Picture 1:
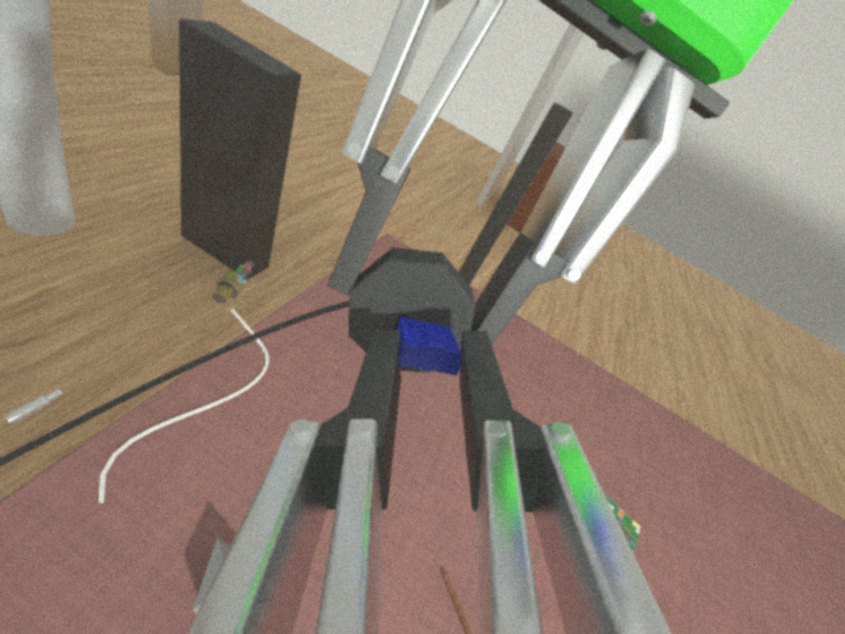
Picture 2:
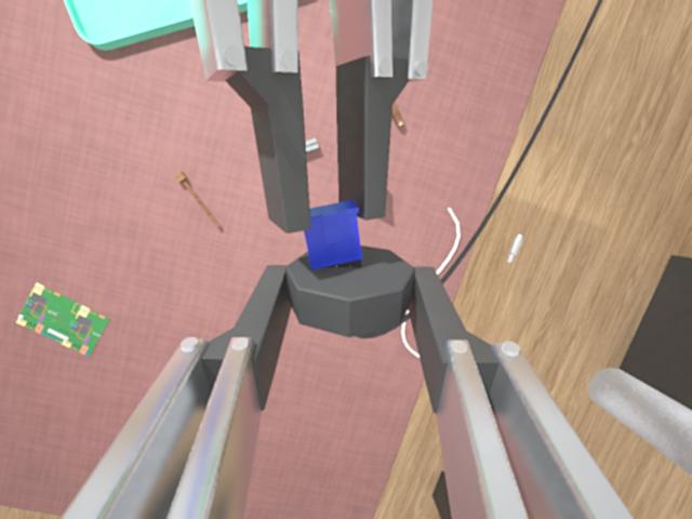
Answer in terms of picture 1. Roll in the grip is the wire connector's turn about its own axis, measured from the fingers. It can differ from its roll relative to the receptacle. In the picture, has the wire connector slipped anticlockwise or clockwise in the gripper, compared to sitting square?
clockwise
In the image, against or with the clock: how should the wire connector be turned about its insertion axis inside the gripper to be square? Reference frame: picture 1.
against the clock
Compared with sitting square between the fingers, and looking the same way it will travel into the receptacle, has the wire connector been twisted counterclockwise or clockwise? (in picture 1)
clockwise
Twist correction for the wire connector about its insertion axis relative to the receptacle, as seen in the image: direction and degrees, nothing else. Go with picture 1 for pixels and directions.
clockwise 12°
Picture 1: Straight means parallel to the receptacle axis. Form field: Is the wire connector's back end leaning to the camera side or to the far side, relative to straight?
The back end leans 3° to the camera side.
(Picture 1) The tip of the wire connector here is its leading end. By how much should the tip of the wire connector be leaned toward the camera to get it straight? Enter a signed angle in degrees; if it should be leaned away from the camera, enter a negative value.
3°
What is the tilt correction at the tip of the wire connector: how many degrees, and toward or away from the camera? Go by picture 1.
3° toward the camera
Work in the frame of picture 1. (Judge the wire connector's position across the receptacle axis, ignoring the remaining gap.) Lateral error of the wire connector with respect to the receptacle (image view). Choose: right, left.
Right
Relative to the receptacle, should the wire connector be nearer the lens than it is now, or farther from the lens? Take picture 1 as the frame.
Farther
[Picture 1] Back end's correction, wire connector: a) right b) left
b
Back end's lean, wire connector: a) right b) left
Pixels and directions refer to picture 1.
a
